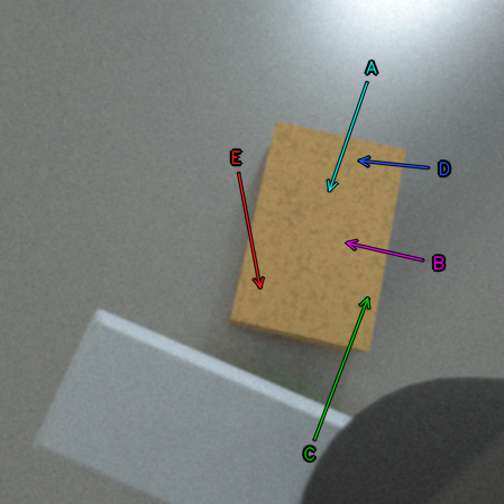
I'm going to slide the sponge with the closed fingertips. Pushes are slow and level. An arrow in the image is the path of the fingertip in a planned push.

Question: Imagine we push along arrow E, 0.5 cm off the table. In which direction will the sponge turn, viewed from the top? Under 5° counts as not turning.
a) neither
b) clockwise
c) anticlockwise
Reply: c

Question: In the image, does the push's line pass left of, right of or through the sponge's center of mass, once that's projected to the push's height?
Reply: Left of it

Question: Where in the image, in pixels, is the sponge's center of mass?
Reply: [315, 238]

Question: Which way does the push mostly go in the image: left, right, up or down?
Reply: down

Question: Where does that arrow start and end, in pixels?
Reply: From [238, 173] to [260, 287]
